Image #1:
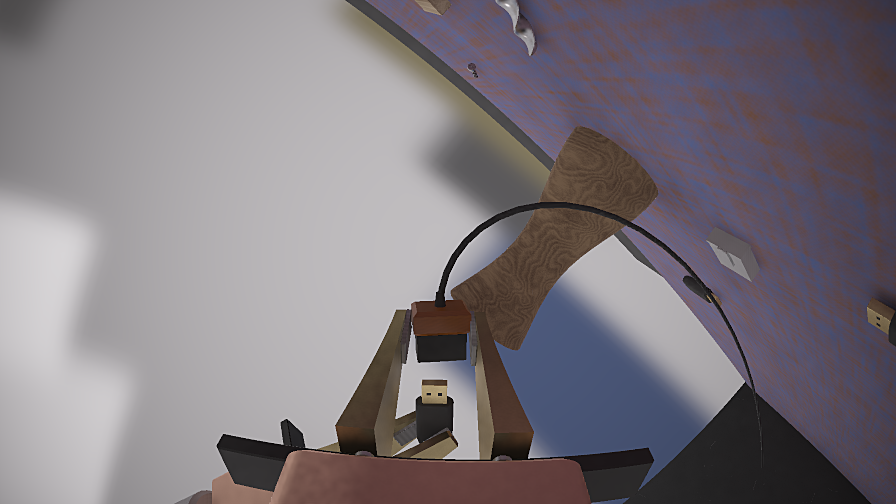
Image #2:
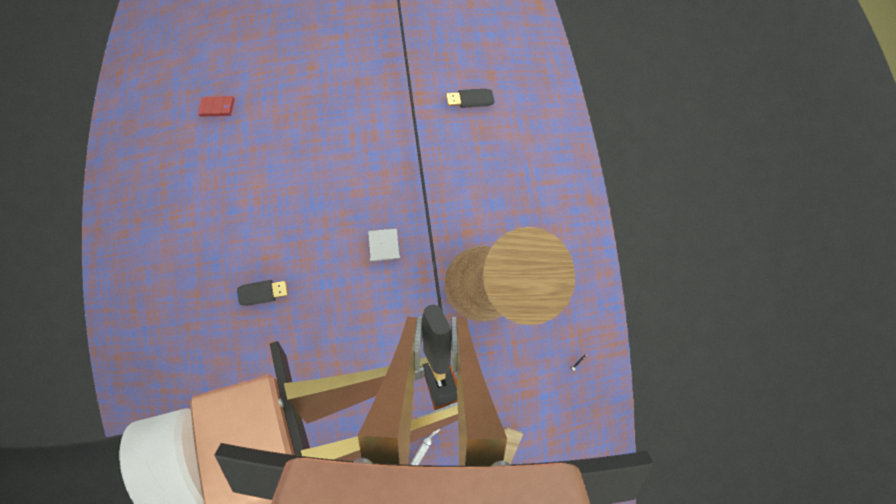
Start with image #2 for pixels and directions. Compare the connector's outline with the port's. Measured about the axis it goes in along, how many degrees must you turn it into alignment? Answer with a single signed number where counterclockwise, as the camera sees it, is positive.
-8 degrees

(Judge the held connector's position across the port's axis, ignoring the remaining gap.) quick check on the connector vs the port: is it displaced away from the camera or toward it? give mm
toward the camera, 2.7 mm

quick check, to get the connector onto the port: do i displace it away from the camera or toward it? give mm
away from the camera, 2.7 mm

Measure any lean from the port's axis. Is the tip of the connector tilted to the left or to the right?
The tip is tilted to the left.

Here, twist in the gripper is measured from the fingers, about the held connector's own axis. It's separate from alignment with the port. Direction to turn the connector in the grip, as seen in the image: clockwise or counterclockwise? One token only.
clockwise

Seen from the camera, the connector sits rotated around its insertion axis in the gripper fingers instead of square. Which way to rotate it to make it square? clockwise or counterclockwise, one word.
clockwise

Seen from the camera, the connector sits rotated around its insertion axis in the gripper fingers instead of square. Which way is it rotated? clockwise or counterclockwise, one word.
counterclockwise
